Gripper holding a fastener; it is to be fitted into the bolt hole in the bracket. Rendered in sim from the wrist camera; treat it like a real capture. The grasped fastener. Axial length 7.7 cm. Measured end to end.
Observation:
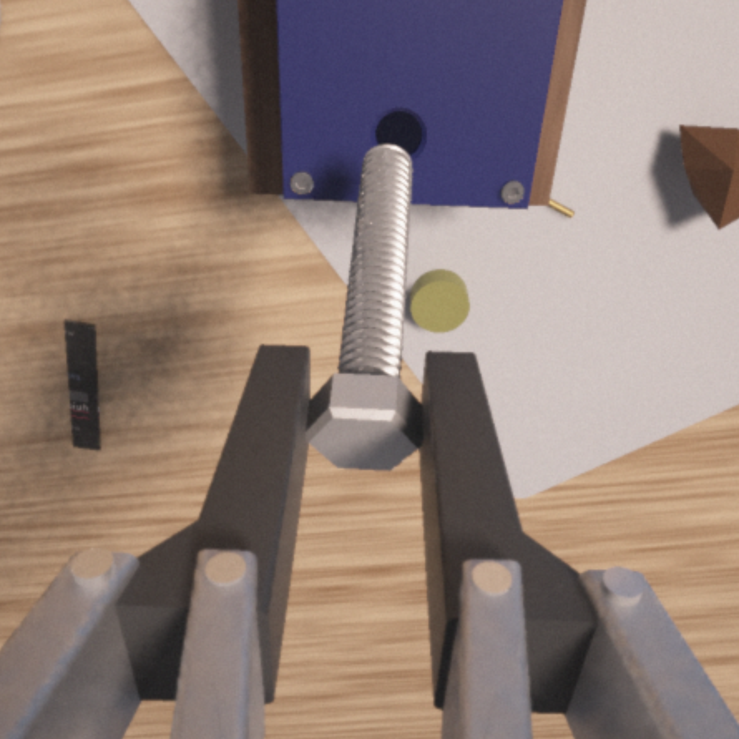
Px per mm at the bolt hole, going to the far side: 3.8
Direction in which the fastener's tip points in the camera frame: [0.06, -0.81, 0.58]
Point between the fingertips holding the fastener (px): (366, 392)
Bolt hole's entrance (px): (398, 137)
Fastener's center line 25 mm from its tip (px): (381, 237)
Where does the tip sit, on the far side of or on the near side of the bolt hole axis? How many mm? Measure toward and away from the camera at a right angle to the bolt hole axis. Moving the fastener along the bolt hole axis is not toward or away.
Near side, 3.2 mm
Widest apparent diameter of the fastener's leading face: 49 px
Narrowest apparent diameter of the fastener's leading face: 41 px
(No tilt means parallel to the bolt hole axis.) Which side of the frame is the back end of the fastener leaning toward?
Left
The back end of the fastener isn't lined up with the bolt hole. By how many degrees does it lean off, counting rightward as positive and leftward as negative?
-4°
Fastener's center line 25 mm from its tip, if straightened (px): (387, 204)
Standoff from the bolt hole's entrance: 32.0 mm
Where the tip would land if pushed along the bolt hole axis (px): (387, 125)
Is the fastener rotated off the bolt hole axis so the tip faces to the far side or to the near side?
Near side
